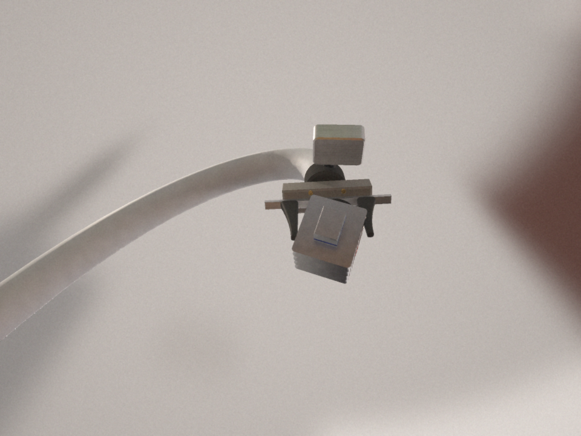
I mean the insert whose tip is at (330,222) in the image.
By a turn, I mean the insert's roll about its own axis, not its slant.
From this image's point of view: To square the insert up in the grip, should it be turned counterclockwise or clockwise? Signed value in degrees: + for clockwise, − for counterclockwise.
-20
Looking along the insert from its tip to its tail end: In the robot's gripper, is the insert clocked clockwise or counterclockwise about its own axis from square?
clockwise
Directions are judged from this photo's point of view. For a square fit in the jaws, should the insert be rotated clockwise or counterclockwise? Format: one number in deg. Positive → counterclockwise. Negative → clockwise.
20
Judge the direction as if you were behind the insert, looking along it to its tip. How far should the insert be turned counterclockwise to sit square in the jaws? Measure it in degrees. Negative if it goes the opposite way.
-20
